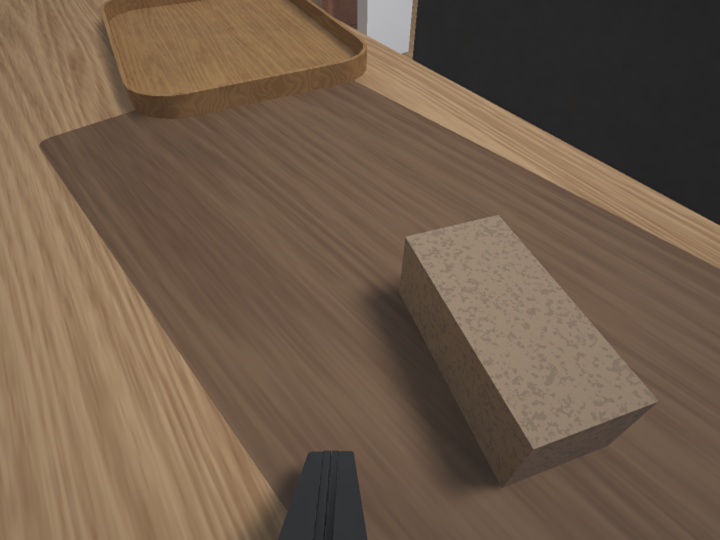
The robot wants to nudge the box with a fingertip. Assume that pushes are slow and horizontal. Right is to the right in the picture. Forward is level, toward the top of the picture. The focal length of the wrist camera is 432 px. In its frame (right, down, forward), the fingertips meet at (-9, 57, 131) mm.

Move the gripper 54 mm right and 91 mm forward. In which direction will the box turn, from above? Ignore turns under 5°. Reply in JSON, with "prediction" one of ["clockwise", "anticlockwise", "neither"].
{"prediction": "clockwise"}

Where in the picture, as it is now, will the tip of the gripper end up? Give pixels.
(461, 247)

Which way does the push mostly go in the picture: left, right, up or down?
up

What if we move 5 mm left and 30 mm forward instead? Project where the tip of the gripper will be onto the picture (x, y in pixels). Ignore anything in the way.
(319, 368)
